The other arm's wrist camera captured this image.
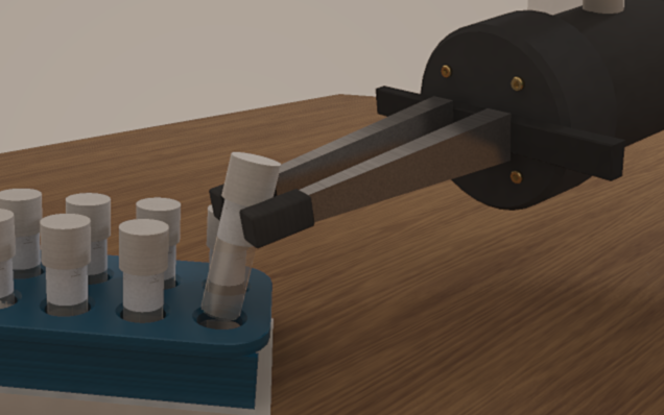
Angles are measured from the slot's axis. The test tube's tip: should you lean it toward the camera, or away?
away
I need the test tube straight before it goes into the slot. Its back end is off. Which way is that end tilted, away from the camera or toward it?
Away from the camera.
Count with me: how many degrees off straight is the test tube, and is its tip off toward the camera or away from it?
3 degrees, toward the camera.
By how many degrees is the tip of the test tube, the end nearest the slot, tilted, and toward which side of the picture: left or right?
10° to the left
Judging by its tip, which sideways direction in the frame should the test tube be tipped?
Right
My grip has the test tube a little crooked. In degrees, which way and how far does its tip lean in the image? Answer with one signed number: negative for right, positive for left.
10°
